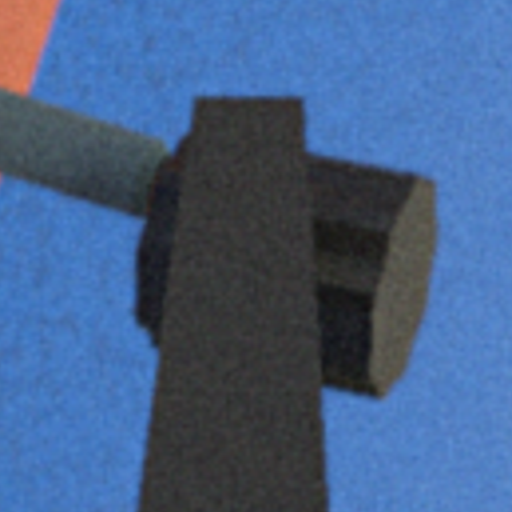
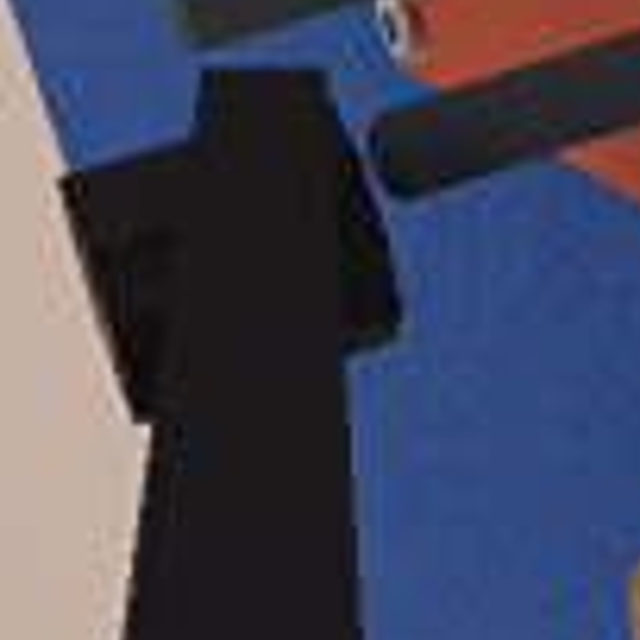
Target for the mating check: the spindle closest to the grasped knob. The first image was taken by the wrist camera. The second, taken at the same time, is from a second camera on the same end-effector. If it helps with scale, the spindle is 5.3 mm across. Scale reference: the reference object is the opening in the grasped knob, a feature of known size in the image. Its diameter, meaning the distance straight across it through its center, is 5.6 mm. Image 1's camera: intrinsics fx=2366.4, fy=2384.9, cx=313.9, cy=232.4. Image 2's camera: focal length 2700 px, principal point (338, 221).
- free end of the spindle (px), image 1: (160, 182)
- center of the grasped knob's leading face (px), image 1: (174, 237)
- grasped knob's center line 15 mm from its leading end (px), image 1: (401, 286)
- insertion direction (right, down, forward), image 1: [-0.92, -0.30, 0.24]
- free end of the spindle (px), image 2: (379, 160)
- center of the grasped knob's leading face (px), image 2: (361, 214)
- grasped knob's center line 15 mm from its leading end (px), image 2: (100, 298)
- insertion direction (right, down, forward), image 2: [0.92, -0.30, 0.24]
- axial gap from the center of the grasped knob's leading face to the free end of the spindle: 2.6 mm
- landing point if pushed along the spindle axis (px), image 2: (404, 200)
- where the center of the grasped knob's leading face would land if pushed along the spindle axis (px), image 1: (137, 225)
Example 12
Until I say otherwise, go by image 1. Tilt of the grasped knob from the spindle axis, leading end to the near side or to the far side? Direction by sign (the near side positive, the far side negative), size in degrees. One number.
-2
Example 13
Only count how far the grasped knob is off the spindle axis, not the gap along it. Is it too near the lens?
Yes
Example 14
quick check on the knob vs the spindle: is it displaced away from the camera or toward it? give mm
toward the camera, 1.7 mm
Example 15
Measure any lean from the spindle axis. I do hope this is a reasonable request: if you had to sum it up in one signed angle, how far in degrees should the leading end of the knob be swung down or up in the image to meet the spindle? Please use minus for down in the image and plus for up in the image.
+6°
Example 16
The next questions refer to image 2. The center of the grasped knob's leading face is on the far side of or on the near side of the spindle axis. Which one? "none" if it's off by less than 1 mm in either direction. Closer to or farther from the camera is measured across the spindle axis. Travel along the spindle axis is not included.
near side
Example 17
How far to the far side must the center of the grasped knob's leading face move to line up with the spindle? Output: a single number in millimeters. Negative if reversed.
2.4
